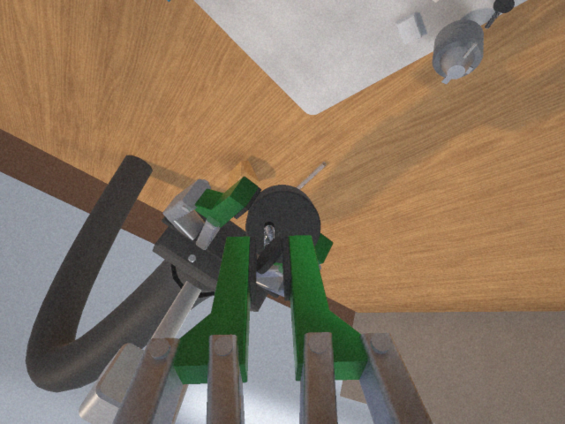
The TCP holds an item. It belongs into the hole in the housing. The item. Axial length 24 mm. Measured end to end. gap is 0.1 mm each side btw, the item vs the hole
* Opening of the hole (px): [269, 226]
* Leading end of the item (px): [269, 229]
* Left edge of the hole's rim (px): [263, 226]
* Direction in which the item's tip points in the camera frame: [-0.03, -0.43, 0.90]
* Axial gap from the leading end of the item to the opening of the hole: 4 mm
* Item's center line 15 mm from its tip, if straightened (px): [269, 242]

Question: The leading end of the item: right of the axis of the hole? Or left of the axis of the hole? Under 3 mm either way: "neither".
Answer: neither

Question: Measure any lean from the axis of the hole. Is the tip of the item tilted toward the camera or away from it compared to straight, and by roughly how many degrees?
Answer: Toward the camera, 11°
